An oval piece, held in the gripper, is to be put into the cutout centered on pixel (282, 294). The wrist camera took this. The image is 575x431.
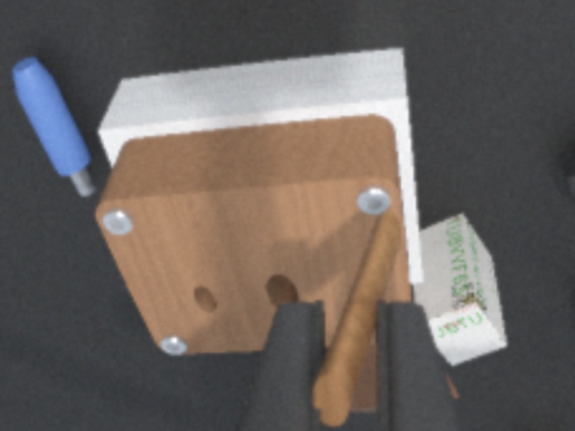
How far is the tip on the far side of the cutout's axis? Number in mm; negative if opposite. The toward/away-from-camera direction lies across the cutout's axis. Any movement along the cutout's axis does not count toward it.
-32.4
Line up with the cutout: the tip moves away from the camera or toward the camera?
Away
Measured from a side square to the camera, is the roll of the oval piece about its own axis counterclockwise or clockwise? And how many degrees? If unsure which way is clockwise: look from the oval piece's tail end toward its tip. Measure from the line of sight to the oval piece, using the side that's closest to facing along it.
Counterclockwise, 13 deg
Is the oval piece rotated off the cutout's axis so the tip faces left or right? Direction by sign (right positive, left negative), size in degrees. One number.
+13
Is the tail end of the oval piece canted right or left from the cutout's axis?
Left
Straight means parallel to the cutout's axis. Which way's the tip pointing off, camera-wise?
Away from the camera.
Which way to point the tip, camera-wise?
Toward the camera.
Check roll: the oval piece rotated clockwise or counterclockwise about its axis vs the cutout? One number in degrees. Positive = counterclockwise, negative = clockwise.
-6
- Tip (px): (387, 236)
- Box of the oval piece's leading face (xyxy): [373, 210, 401, 260]
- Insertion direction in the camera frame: [-0.02, -0.64, 0.77]
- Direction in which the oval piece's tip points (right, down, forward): [0.20, -0.51, 0.84]
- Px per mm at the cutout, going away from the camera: 2.7
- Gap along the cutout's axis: 11.9 mm
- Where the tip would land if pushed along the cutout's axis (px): (385, 196)
